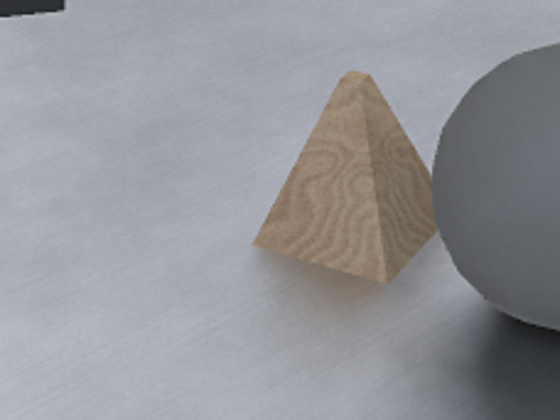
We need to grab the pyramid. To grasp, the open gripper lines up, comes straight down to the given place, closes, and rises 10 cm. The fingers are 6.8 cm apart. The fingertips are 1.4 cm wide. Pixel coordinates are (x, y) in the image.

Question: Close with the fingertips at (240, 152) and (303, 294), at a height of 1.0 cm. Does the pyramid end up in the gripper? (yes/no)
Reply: no
